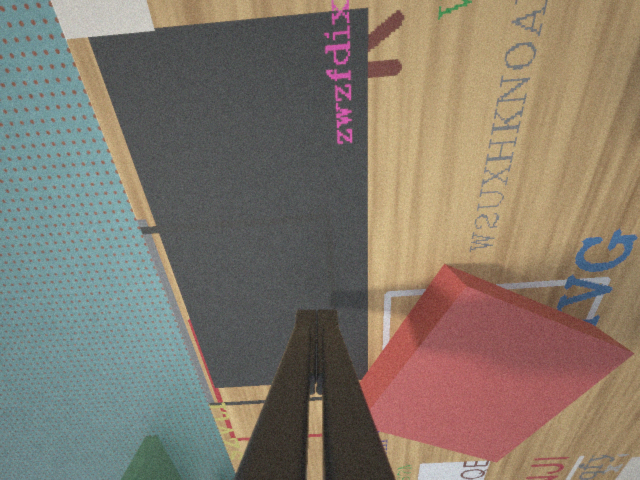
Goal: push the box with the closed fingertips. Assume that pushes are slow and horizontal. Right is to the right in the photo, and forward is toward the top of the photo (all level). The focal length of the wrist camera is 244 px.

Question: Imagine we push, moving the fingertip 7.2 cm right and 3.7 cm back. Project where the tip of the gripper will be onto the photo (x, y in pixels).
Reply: (447, 370)

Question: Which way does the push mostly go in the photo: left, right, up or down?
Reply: right

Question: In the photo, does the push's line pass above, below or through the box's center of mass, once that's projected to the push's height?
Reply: Through it

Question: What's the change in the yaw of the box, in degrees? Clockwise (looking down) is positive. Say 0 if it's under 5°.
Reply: 0

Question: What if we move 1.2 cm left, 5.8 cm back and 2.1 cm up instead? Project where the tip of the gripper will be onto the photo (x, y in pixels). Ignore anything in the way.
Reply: (292, 437)

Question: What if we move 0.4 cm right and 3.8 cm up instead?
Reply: (326, 390)

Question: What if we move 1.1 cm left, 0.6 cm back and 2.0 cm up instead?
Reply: (290, 360)

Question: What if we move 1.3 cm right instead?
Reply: (342, 318)

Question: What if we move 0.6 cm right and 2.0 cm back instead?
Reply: (328, 348)

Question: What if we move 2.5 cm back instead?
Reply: (317, 355)
